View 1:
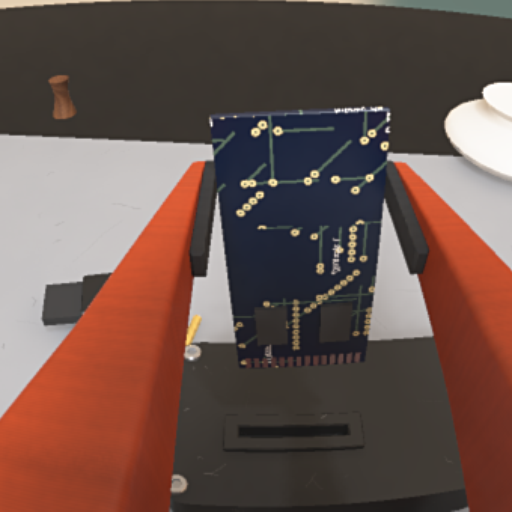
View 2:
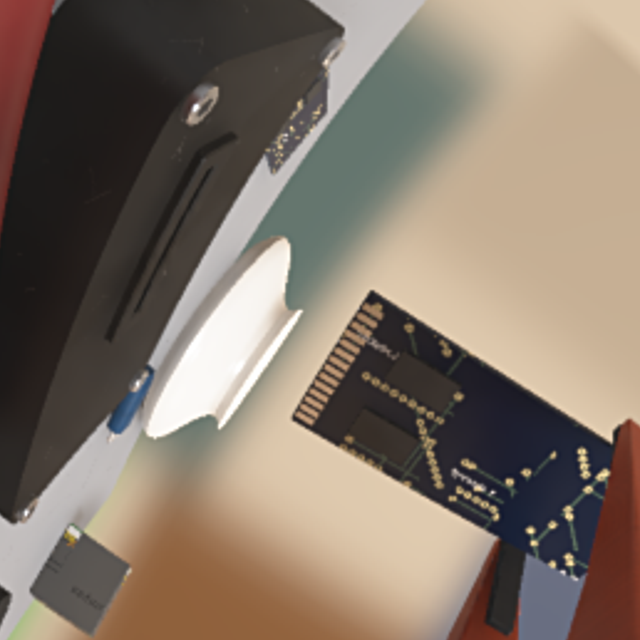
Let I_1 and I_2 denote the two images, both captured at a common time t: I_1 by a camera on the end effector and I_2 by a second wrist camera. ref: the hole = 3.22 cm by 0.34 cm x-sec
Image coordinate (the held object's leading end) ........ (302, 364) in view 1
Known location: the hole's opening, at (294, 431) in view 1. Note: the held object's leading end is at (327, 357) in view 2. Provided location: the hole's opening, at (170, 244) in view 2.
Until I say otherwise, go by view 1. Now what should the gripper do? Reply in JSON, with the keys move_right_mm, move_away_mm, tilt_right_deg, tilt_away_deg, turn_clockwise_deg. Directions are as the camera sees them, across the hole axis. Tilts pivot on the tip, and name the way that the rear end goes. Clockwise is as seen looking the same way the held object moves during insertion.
{"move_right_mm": 0.1, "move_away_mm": -1.6, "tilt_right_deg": 4, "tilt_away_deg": -3, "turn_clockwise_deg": 0}
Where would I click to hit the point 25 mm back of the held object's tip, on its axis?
(302, 290)
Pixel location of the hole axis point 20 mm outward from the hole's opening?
(298, 397)
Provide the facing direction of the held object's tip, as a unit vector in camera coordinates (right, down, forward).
[0.06, 0.89, 0.44]
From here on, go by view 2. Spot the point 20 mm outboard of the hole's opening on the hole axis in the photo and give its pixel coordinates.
(261, 314)
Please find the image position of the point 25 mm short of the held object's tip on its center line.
(448, 431)
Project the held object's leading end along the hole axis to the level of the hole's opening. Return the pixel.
(175, 241)
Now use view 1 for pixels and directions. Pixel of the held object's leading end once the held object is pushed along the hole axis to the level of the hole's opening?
(294, 426)
